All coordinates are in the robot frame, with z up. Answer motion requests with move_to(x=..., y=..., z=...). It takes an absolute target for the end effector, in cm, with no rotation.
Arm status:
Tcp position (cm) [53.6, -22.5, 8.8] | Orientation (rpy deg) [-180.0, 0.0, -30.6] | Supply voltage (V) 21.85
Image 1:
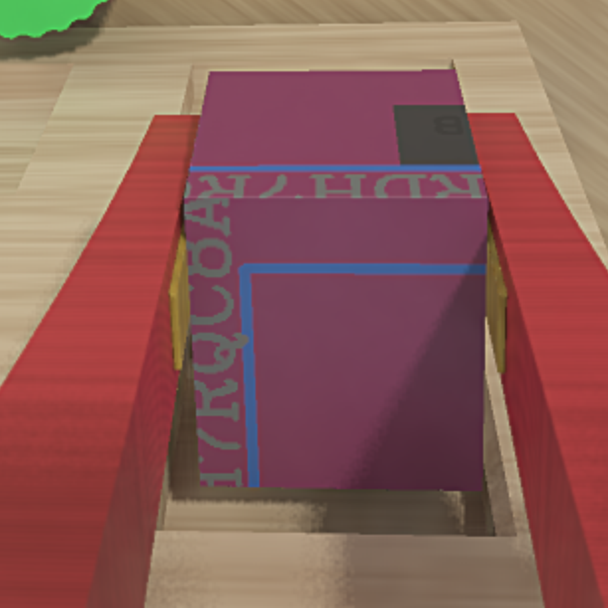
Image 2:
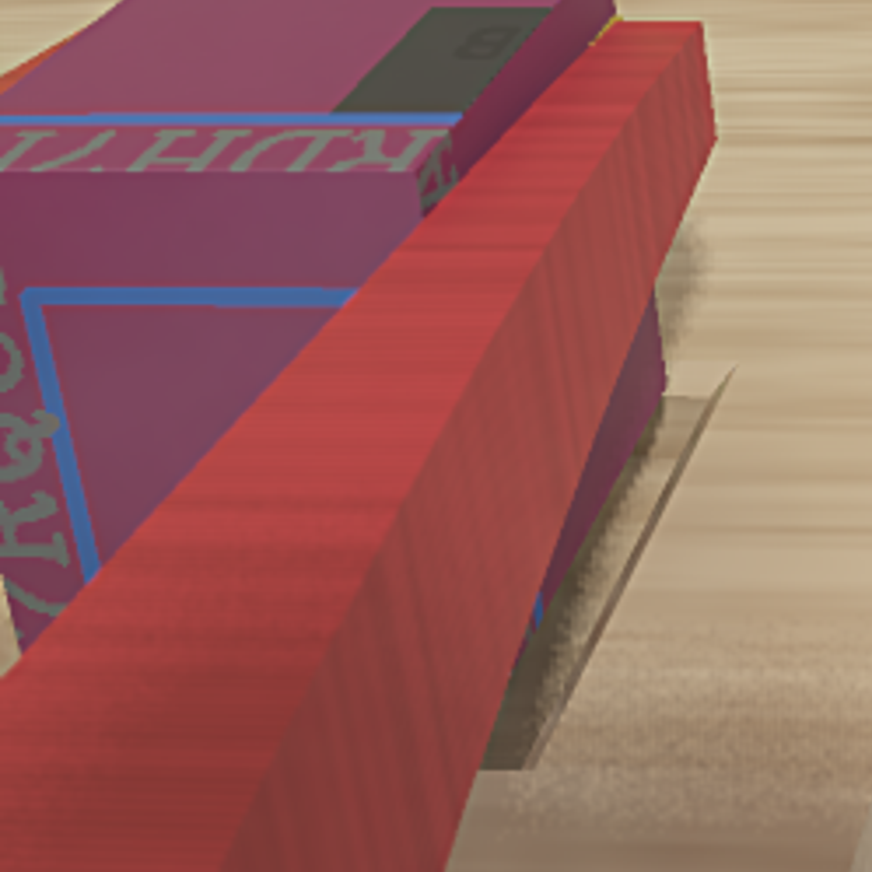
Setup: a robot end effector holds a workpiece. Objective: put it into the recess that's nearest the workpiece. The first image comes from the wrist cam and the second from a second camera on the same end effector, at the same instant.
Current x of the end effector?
53.6

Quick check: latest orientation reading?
[-180.0, 0.0, -30.6]

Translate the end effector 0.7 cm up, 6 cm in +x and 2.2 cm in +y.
move_to(x=59.6, y=-20.3, z=9.5)
